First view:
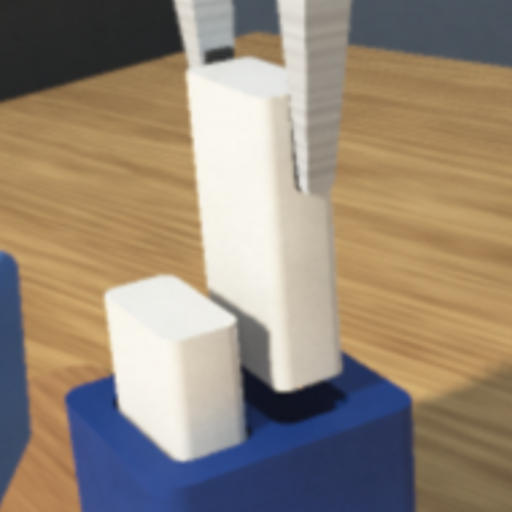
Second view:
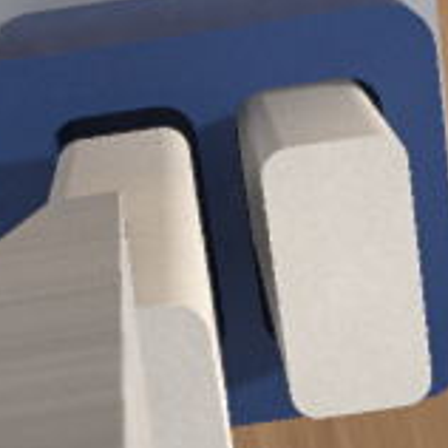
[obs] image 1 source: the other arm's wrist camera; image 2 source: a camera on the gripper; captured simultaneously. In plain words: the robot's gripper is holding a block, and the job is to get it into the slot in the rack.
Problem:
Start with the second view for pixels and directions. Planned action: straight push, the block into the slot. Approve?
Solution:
Yes. It's lined up and straight, so slide it straight in.
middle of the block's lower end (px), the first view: (275, 355)
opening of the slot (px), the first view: (278, 384)
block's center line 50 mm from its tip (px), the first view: (258, 136)
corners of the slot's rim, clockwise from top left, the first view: (203, 368), (275, 346), (358, 402), (281, 428)
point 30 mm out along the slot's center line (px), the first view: (268, 259)
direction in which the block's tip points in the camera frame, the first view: [0.06, 0.93, 0.37]
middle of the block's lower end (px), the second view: (140, 259)
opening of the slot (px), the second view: (139, 242)
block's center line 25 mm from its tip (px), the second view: (139, 331)
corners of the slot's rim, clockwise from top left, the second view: (44, 122), (191, 100), (230, 356), (90, 377)
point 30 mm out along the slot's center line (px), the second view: (138, 325)
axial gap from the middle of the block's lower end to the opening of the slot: 0.73 cm
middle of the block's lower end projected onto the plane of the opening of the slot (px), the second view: (140, 241)
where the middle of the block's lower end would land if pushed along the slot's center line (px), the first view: (278, 385)
